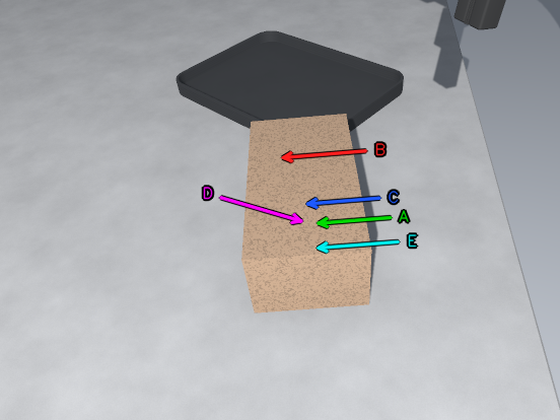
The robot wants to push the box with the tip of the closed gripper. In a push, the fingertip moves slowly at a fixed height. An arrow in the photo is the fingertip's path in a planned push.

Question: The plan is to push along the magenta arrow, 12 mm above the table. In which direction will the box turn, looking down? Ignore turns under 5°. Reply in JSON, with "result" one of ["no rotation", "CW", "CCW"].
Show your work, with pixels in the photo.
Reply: The push goes from [221, 197] to [300, 220].
In the photo, it goes mostly right.
The center of mass is at [304, 204]. Projected to the push's height, it's at [305, 221].
The push's line passes through the center of mass.
Pushing right, through the center of mass, slides it with almost no turn.
Answer: {"result": "no rotation"}
